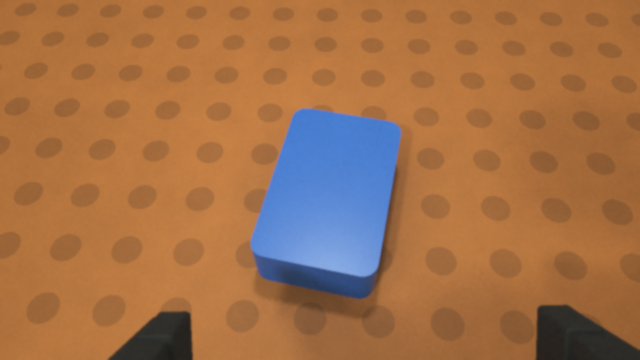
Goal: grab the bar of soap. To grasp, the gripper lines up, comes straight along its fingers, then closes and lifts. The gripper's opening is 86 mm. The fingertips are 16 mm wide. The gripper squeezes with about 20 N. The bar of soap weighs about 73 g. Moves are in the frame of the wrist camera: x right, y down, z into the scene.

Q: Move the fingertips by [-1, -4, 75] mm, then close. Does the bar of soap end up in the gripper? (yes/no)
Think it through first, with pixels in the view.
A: Open fingertips: [238, 274] and [451, 270]
Their height above the table: 11 mm
Way in: clear.
The fingers overlap it by 13 mm from their tips.
Width at the pads: 50 mm
Once gripped, the pads press on it about 15° from head-on.
Weight: about 73 g
Center of mass: [331, 197]
The pads can hold that.
Answer: yes

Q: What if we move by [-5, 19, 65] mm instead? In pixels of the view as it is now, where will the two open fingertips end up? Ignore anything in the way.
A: [223, 338] and [447, 334]

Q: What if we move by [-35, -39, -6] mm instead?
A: [41, 192] and [401, 186]
